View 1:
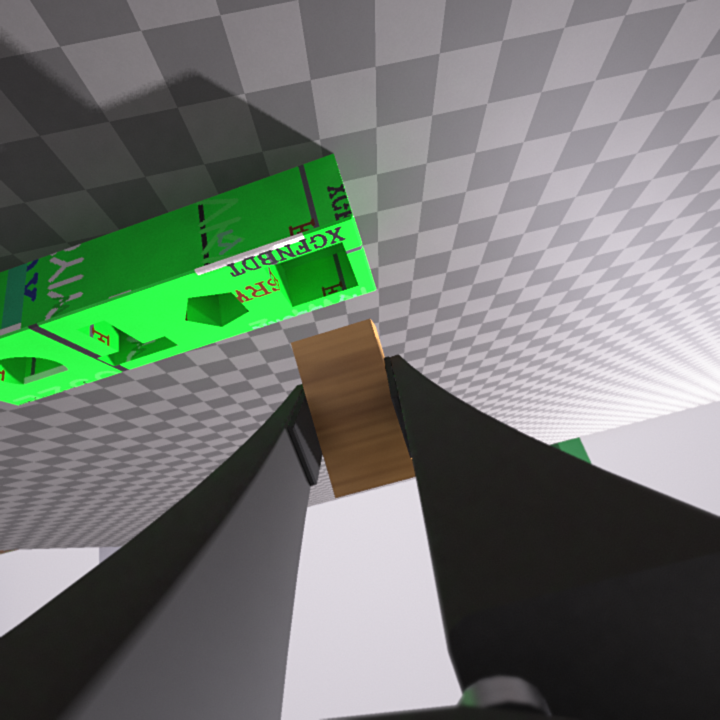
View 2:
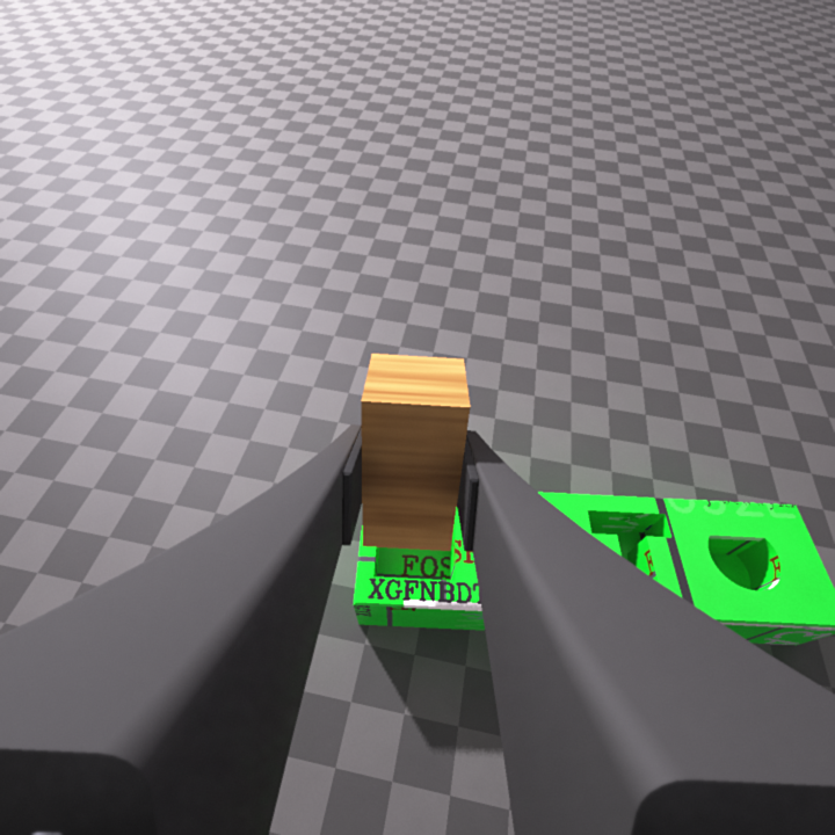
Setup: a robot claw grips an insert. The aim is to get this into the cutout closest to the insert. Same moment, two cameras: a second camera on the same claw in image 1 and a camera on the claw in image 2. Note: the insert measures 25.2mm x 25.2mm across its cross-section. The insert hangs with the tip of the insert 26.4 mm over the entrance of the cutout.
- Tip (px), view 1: x=336, y=333
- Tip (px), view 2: x=408, y=517
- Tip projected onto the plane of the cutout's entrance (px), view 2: x=406, y=547
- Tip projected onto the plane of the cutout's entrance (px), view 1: x=320, y=269
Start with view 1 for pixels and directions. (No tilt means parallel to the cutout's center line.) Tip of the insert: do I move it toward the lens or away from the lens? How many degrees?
Away from the lens, 21°
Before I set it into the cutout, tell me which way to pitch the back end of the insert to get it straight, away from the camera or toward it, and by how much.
Toward the camera by 21°
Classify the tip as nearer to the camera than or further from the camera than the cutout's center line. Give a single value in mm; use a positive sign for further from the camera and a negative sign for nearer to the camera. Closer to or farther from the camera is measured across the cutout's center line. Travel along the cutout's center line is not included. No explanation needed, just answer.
-3.8
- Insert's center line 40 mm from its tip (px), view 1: x=370, y=450
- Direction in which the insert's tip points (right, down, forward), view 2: [-0.06, 0.84, 0.54]
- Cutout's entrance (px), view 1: x=315, y=277
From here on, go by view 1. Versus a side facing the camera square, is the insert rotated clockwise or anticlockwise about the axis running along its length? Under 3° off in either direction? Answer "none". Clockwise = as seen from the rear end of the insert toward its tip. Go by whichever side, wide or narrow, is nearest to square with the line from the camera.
Anticlockwise
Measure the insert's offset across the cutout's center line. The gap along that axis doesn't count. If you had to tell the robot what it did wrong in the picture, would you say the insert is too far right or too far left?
I'd say it's too far right.
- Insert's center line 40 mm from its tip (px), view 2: x=415, y=406
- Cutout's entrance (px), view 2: x=416, y=539
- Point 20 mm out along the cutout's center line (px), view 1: x=326, y=324
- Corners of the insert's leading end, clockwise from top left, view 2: x=371, y=487, x=447, y=491, x=450, y=551, x=362, y=546
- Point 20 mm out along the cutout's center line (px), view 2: x=418, y=516
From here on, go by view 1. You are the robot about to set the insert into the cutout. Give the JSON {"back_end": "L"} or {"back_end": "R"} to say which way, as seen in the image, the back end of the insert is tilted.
{"back_end": "R"}
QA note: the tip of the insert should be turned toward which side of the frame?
Right
